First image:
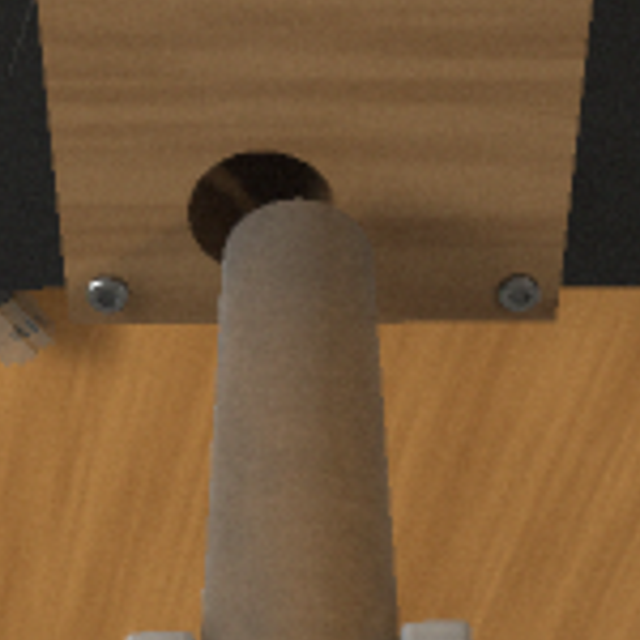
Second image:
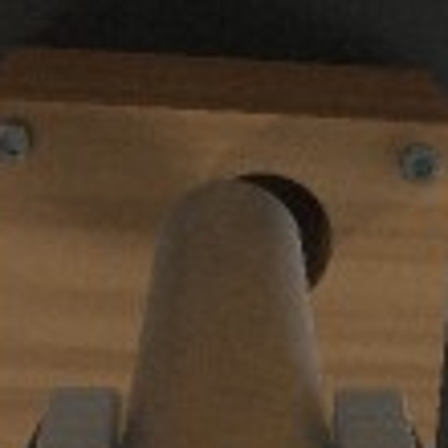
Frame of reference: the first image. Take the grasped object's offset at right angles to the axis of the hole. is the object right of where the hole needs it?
yes
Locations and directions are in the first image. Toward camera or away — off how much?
1.1 mm away from the camera.
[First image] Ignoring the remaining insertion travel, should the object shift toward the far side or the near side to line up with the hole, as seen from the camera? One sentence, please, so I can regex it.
It should shift toward the near side.
